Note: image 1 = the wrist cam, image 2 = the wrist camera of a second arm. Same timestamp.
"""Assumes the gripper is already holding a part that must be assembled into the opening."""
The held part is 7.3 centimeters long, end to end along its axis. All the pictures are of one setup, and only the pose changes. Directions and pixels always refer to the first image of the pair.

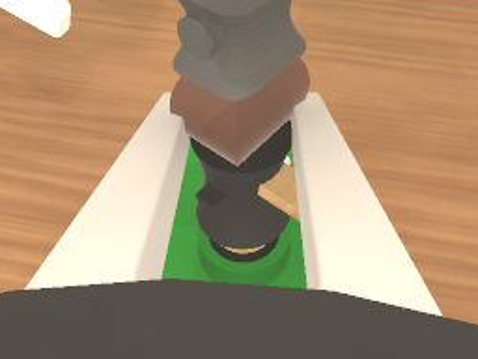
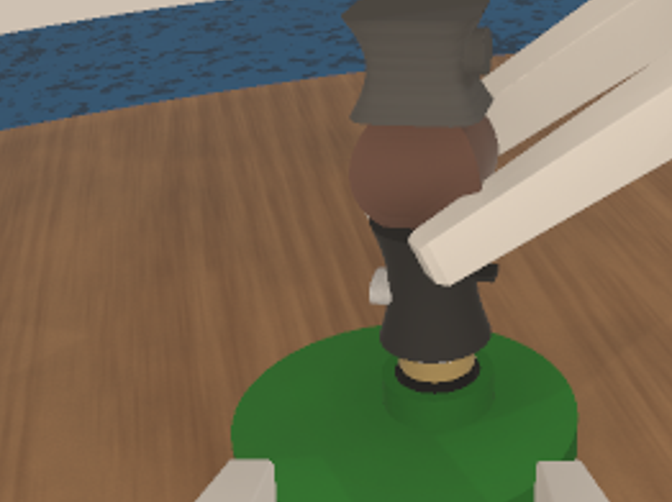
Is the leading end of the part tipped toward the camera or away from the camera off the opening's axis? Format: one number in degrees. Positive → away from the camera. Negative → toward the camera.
0

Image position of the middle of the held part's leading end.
(243, 227)

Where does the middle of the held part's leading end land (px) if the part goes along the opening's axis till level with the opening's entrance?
(244, 231)

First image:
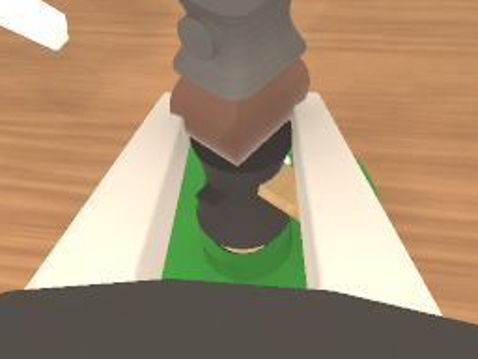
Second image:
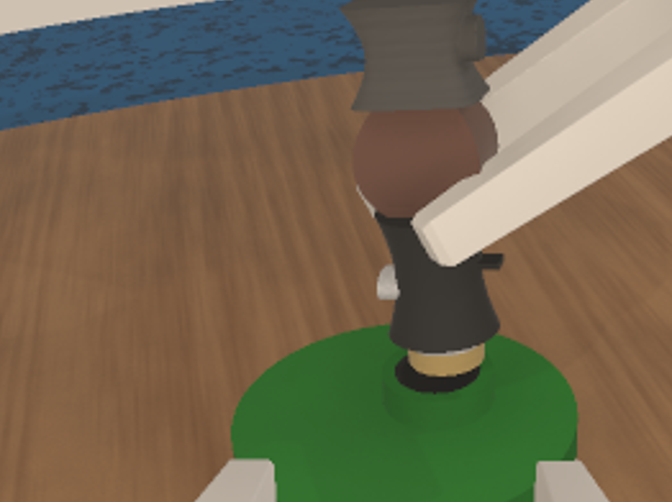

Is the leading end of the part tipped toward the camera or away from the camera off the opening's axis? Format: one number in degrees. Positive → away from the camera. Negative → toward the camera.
1

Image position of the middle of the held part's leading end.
(243, 227)

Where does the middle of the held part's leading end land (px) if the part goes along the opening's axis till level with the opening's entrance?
(244, 231)

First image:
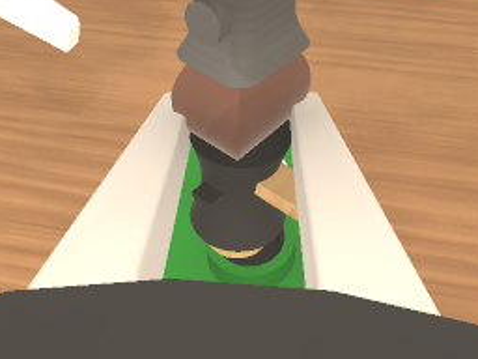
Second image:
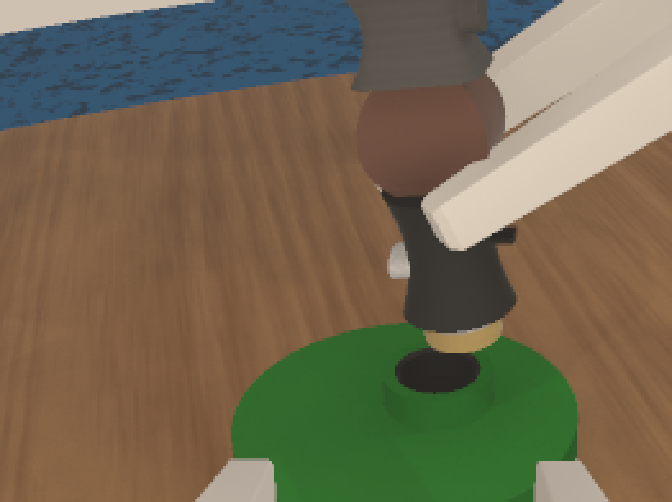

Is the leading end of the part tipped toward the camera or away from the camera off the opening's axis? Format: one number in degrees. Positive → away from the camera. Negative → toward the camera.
-4

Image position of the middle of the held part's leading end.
(236, 233)

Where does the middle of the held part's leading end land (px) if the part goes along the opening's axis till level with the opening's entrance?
(238, 253)

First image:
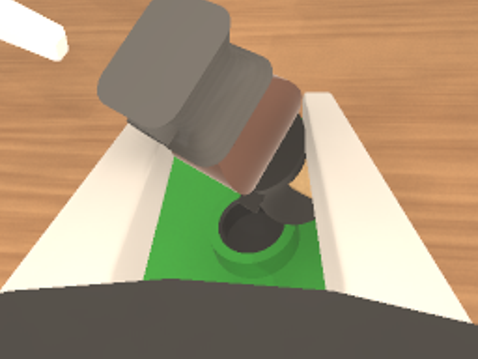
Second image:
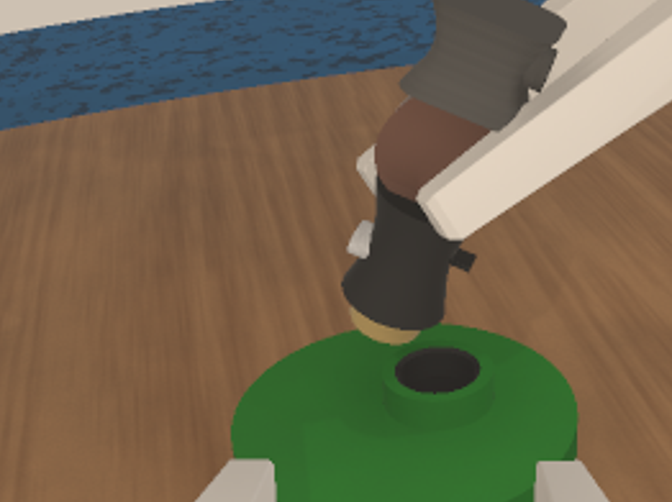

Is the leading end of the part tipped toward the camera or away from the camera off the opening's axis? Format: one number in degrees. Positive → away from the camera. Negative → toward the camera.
14

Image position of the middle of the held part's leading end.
(306, 188)

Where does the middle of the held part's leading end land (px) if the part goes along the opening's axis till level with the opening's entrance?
(309, 199)

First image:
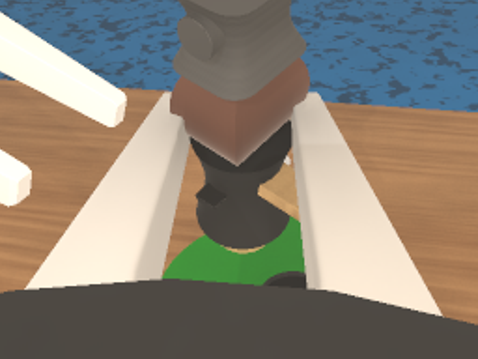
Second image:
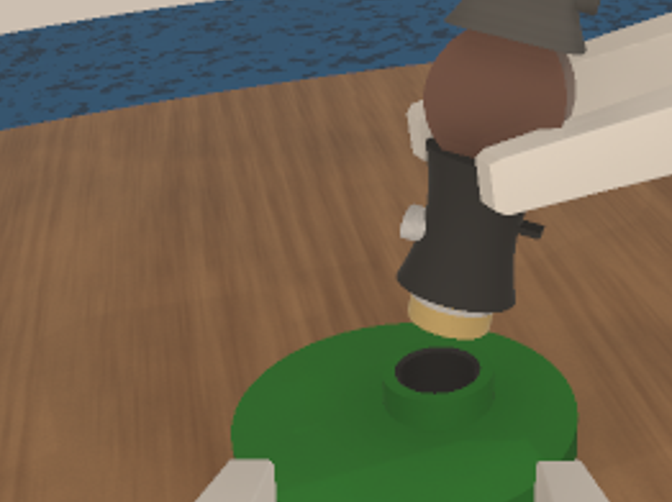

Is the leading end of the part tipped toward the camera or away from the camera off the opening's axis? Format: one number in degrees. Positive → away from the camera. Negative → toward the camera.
17

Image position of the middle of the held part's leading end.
(243, 227)

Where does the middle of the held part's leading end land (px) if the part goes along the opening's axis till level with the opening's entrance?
(246, 287)
